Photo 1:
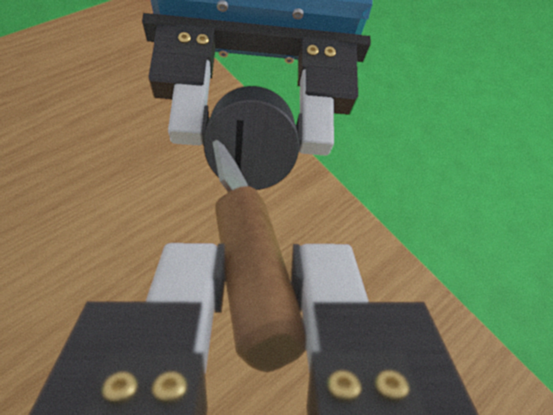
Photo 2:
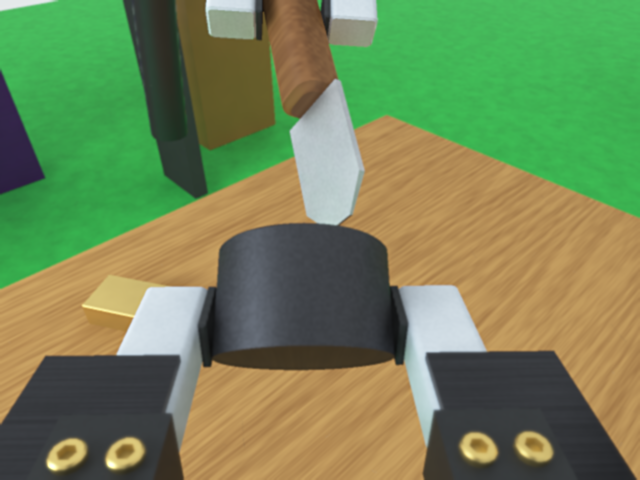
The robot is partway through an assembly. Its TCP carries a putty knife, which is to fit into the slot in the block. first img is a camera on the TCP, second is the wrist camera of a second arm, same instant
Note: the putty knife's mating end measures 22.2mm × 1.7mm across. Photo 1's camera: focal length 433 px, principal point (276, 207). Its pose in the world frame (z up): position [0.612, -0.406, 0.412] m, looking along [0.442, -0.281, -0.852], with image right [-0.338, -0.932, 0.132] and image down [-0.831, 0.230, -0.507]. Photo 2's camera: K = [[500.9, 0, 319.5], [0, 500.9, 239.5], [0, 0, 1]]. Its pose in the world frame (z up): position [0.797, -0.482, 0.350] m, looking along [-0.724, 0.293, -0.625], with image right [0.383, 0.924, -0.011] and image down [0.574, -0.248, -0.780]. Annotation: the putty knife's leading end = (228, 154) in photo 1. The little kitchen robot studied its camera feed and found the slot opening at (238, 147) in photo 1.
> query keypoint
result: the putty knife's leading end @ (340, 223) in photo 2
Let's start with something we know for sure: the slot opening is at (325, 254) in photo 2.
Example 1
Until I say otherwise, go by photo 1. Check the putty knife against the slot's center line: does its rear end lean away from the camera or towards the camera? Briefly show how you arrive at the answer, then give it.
Tip at (228, 154)
50 mm back along its center line: (246, 231)
If it were straight, that would be at (217, 219)
The difference has a component of 9.5 px away from the camera
At about 2.94 px/mm, that's 9.5 / 2.94 = 3.2 mm
Its rear end leans asin(3.2 / 50) = 4° that way, so its tip points towards the camera
=> Away

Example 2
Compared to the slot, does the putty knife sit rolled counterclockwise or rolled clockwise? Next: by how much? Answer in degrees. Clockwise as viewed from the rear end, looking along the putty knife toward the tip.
Counterclockwise, 34 degrees

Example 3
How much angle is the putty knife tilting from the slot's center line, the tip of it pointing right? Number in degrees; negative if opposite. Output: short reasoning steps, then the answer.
Tip at (228, 154)
50 mm back along its center line: (246, 231)
If it were straight, that would be at (217, 219)
The difference has a component of 30.0 px right
At about 3.45 px/mm, that's 30.0 / 3.45 = 8.7 mm
Its rear end leans asin(8.7 / 50) = 10° that way, so its tip points left
=> -10

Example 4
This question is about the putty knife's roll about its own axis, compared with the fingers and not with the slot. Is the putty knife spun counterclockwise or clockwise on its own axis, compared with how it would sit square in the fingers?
Counterclockwise

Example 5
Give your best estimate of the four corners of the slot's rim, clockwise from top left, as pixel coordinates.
(236, 119), (243, 120), (240, 174), (233, 173)

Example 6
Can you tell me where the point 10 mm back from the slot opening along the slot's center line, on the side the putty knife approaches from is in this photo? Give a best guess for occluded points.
(237, 157)

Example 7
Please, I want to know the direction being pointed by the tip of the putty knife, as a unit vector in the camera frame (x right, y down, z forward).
[-0.20, -0.55, 0.81]

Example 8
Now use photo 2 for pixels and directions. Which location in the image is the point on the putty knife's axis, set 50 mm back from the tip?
(304, 68)

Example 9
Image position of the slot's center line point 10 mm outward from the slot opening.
(325, 215)

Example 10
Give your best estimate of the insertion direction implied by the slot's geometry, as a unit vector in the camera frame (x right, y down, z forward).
[0.01, 0.93, -0.36]

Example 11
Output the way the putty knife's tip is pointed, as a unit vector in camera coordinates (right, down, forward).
[0.18, 0.89, -0.42]

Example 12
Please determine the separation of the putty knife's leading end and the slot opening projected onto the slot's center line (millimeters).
7.9 mm

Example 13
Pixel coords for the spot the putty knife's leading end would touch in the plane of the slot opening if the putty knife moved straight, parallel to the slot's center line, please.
(341, 254)

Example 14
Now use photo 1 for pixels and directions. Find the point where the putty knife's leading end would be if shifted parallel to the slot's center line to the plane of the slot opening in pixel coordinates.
(229, 146)
